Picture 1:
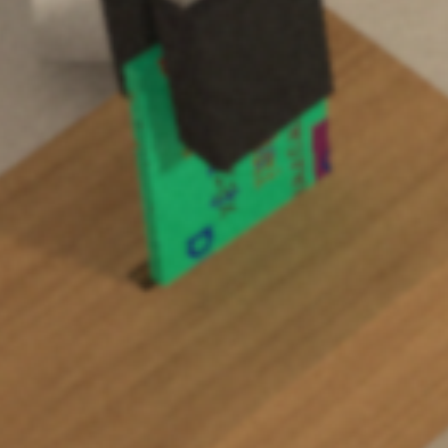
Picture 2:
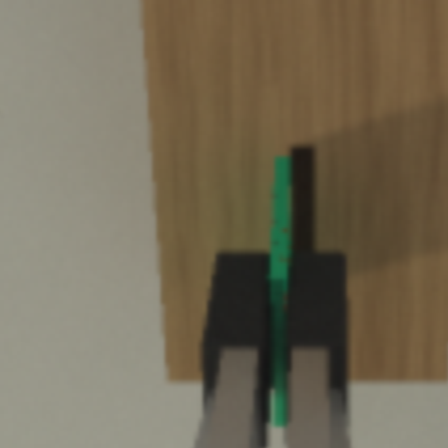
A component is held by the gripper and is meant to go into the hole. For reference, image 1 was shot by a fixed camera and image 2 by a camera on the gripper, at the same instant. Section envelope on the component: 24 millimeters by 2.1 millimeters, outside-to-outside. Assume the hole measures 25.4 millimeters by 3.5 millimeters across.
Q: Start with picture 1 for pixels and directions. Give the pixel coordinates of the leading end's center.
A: (243,224)
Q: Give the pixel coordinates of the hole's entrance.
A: (225,217)
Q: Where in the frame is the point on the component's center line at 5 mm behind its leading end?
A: (240,193)
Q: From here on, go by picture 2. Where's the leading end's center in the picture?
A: (283,226)
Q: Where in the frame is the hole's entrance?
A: (302,222)
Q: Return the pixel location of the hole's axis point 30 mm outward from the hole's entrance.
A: (299,328)
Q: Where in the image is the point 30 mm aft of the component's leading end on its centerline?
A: (279,346)
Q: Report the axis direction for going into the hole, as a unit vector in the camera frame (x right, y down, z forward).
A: [0.00, -0.46, 0.89]
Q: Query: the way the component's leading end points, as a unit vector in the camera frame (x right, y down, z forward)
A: [-0.01, -0.51, 0.86]
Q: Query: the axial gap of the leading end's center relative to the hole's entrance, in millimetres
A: 1 mm
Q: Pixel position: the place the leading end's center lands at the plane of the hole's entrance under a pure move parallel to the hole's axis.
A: (283,224)
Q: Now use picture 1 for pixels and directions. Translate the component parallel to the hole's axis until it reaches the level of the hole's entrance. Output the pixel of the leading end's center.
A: (244,230)
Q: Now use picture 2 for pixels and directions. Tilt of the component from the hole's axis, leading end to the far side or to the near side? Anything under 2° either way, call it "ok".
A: Near side
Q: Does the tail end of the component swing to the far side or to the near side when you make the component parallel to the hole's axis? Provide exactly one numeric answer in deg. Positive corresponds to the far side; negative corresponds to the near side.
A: -3.8
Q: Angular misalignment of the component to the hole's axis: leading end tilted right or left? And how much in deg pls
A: Left, 0.8°
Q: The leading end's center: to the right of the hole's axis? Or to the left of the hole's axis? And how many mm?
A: Left, 3 mm
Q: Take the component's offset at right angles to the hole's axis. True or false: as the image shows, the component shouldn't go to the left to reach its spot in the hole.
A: True
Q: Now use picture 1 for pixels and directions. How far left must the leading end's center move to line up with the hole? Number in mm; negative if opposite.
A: 2
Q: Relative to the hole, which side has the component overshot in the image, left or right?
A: Right
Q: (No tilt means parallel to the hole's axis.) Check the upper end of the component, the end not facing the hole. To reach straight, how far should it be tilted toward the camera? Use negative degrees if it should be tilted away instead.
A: 2.6°
